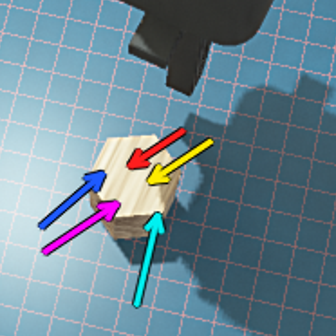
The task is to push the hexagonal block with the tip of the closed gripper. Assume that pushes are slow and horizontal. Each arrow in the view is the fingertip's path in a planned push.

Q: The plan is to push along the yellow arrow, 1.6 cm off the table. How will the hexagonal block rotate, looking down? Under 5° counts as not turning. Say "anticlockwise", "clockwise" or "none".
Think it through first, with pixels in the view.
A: The push goes from (210, 141) to (150, 181).
In the view, it goes mostly left.
The center of mass is at (133, 189).
The push's line passes through the center of mass.
Pushing left, through the center of mass, slides it with almost no turn.
Answer: none
